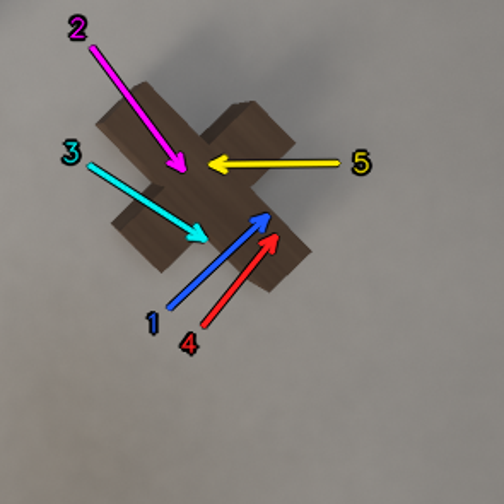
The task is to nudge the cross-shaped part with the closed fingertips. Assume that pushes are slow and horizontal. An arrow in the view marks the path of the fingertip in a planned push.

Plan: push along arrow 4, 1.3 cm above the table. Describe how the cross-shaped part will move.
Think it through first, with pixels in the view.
The push goes from [203, 325] to [275, 236].
In the view, it goes mostly up.
The center of mass is at [198, 185].
The push's line passes right of the center of mass.
Pushing up, right of the center of mass, turns it counterclockwise.
Answer: It slides, and turns counterclockwise by about 25° (seen from above).
